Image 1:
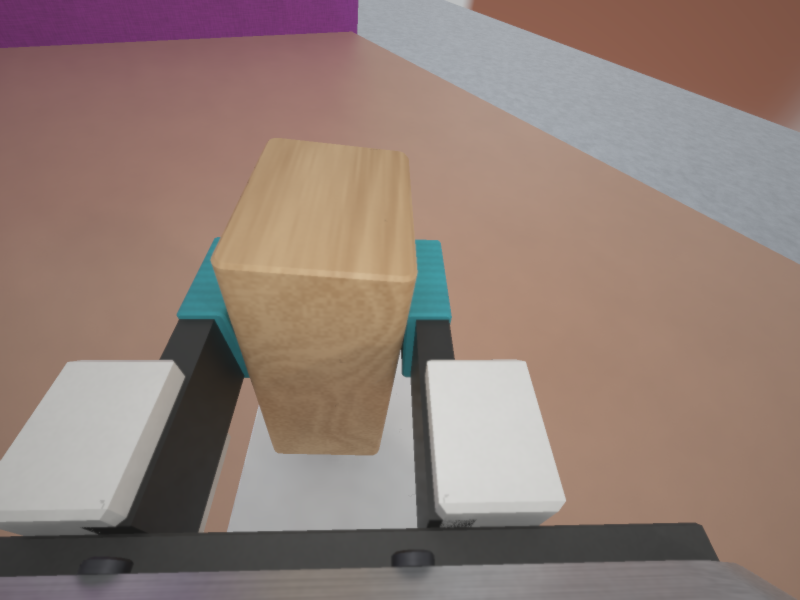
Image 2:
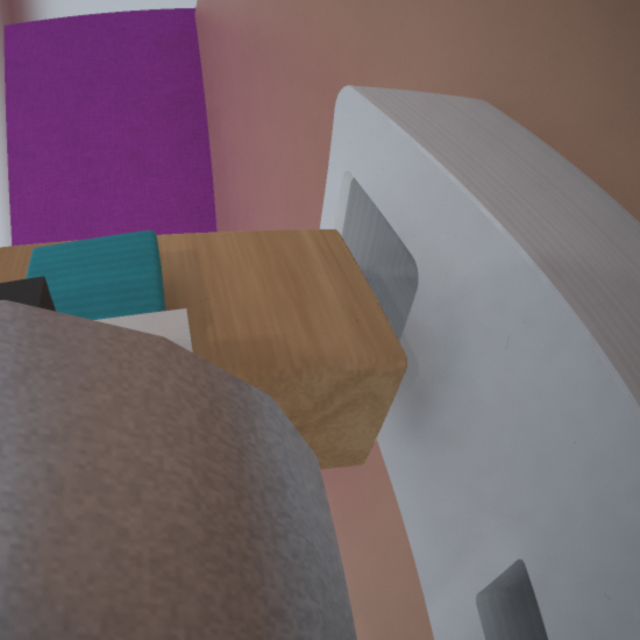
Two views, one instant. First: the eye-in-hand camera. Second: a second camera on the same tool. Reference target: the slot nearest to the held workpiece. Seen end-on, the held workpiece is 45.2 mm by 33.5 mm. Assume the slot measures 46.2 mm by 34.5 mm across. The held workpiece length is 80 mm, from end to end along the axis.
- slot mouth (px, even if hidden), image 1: (341, 352)
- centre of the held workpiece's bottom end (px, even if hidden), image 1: (333, 391)
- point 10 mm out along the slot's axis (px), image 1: (342, 338)
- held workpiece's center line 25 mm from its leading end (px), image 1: (332, 351)
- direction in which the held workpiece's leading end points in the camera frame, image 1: [-0.13, 0.67, 0.73]
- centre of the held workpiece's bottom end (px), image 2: (353, 342)
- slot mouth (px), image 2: (364, 274)
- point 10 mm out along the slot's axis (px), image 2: (329, 274)
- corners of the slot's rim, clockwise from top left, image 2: (345, 174), (416, 273), (377, 385), (328, 274)
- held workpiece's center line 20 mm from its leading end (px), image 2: (269, 347)
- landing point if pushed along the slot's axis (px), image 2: (396, 340)
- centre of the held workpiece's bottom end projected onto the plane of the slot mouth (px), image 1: (333, 405)
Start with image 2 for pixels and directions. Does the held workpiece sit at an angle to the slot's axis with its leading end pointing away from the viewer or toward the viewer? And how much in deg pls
0°
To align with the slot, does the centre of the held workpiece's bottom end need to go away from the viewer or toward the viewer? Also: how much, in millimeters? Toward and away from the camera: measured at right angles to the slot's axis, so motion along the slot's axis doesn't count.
away, 17.5 mm
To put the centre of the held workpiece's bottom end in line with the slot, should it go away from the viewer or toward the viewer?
away
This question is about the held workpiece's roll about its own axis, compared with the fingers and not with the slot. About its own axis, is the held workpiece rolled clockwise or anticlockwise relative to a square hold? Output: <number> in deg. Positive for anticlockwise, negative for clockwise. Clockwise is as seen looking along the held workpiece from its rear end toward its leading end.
0
